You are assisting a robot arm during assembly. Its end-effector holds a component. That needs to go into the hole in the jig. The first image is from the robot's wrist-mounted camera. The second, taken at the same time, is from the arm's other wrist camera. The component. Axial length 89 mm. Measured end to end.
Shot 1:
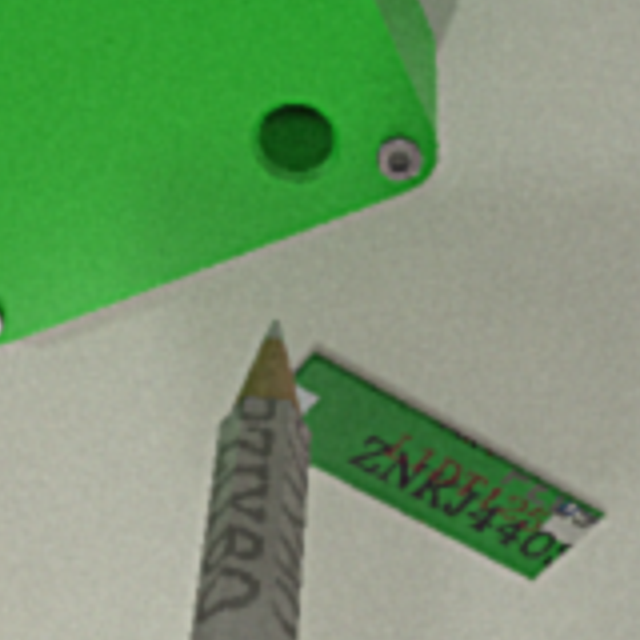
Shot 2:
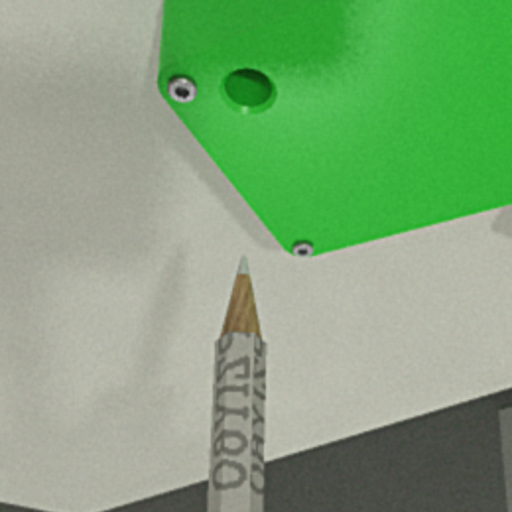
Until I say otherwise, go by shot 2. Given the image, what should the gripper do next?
It's lined up and straight, so push it straight in.
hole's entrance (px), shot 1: [296, 142]
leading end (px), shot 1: [276, 323]
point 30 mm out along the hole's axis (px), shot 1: [281, 275]
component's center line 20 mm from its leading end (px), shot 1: [264, 440]
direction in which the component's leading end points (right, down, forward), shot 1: [0.00, -0.71, 0.71]
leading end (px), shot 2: [243, 256]
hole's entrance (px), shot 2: [248, 92]
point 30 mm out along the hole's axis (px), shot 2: [244, 214]
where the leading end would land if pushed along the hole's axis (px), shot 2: [248, 92]
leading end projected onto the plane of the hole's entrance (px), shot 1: [295, 141]
